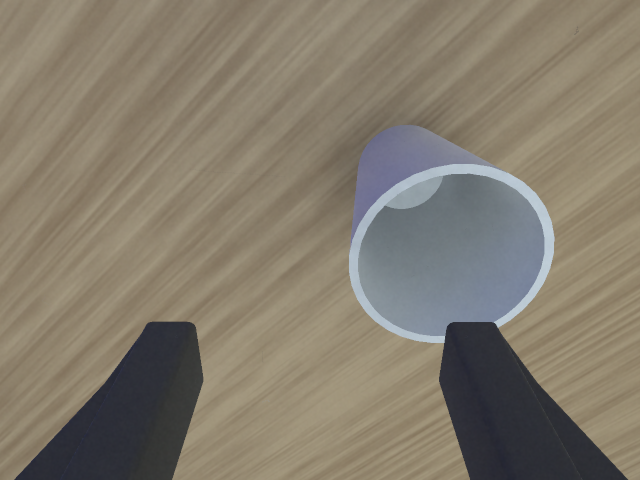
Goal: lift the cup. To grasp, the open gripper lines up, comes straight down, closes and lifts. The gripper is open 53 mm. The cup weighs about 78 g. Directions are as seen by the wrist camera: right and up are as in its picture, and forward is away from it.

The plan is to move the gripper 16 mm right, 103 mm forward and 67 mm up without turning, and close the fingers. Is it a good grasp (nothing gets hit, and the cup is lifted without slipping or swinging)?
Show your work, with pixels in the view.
Open fingertips: (297, 145) and (417, 145)
Their height above the table: 65 mm
Way in: a finger hits the cup at (473, 165).
Answer: No.
